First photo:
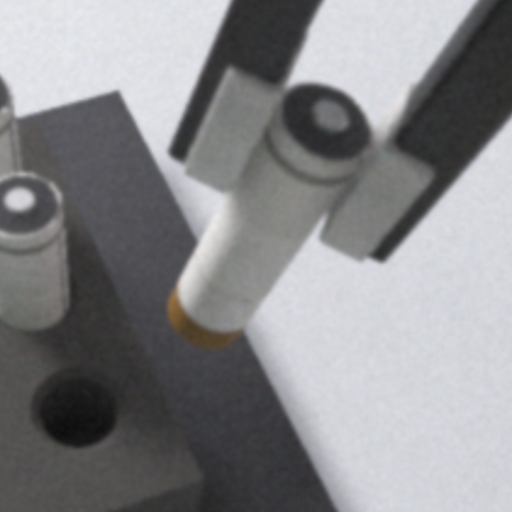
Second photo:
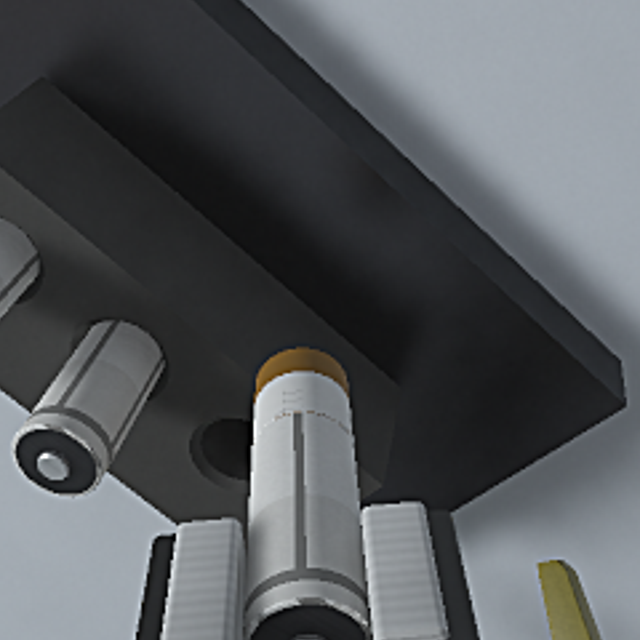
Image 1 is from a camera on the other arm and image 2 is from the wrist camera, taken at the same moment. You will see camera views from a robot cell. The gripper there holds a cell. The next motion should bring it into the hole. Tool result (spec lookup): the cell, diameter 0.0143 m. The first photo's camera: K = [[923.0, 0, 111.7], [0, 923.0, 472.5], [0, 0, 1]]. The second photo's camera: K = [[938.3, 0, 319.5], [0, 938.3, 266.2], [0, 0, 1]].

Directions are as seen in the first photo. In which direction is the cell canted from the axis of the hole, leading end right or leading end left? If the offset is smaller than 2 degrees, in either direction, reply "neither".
Left

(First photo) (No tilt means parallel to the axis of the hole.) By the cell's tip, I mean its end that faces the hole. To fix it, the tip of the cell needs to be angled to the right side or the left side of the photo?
It needs to be angled to the right side.

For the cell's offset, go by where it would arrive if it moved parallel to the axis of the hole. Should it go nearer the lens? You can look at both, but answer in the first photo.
Yes

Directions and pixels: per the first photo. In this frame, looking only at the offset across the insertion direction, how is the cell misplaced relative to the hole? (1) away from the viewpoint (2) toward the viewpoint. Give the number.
1

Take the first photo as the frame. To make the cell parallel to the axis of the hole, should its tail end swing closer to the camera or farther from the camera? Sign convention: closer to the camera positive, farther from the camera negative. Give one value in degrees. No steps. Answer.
-1

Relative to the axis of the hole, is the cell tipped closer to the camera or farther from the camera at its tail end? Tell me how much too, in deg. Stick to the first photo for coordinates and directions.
Closer, 1 degree

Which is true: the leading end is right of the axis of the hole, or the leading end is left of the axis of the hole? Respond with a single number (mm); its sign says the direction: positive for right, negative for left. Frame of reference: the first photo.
21.9

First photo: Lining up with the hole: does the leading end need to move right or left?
Left
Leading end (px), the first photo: (205, 316)
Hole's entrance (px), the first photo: (78, 408)
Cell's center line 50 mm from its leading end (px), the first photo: (326, 120)
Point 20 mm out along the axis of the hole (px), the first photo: (75, 349)
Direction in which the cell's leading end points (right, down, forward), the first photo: [-0.23, 0.37, 0.90]
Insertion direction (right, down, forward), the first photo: [0.00, 0.42, 0.91]
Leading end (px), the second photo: (301, 385)
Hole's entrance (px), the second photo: (237, 456)
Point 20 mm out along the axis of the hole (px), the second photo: (204, 540)
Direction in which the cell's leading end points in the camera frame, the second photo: [-0.03, -0.46, 0.89]
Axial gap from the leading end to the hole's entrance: 7.7 mm
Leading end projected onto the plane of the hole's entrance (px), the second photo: (311, 356)
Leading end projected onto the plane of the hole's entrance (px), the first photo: (201, 339)

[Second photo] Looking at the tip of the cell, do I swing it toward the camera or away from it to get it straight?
Toward

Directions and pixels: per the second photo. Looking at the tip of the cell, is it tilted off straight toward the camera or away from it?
Away
